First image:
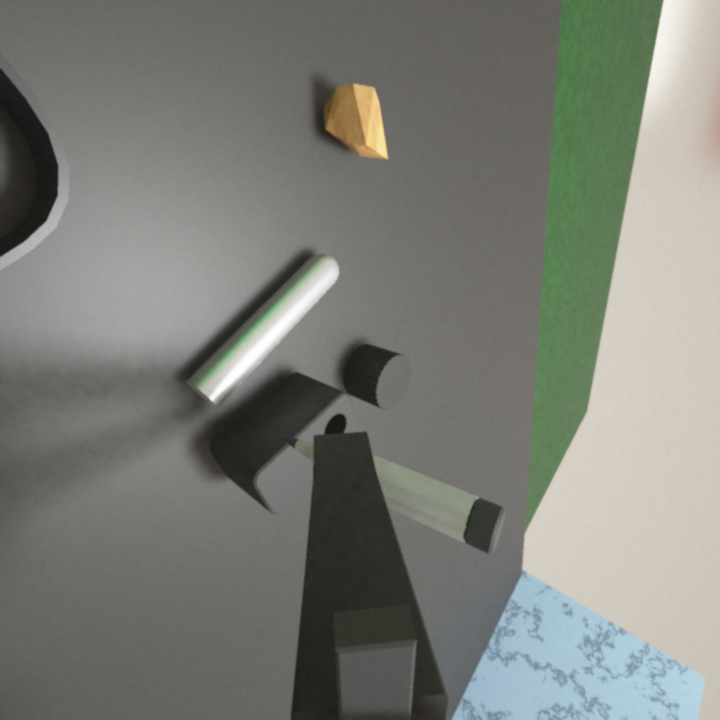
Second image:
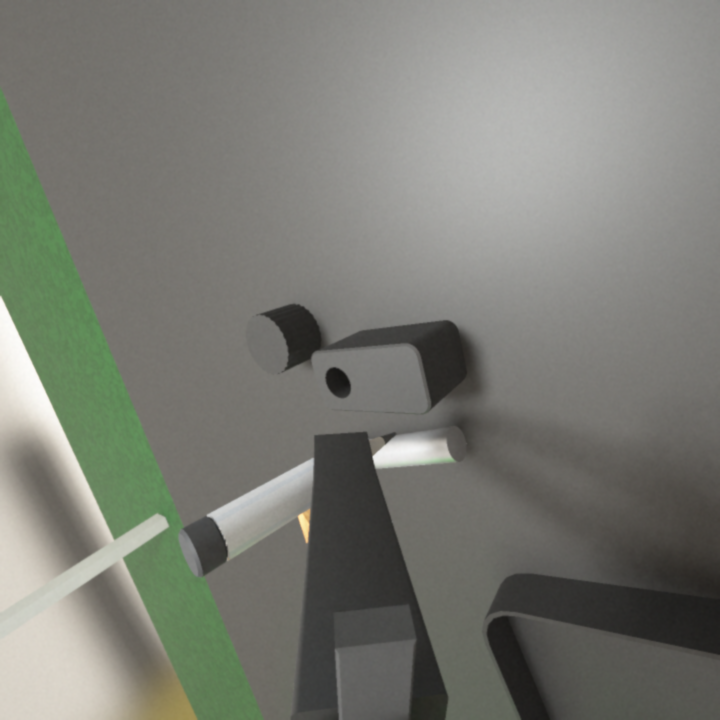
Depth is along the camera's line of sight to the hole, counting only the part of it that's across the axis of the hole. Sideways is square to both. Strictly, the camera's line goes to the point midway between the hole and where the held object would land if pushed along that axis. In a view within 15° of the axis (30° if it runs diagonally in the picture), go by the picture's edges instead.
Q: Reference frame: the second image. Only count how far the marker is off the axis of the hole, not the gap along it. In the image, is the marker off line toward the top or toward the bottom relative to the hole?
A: Toward the bottom
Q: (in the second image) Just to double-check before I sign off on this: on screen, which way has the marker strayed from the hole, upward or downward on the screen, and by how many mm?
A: Downward, 37 mm
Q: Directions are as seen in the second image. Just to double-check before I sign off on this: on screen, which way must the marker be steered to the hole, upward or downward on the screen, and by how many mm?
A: Upward, 37 mm
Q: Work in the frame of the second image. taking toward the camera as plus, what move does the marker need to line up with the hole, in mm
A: -15 mm
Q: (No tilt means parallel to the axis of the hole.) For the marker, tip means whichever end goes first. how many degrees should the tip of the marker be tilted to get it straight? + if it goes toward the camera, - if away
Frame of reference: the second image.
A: -6°
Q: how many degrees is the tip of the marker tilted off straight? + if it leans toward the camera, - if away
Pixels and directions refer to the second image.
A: +6°
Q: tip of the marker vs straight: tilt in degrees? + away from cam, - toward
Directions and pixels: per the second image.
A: -6°
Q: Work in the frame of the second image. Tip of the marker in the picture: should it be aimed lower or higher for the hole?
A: higher
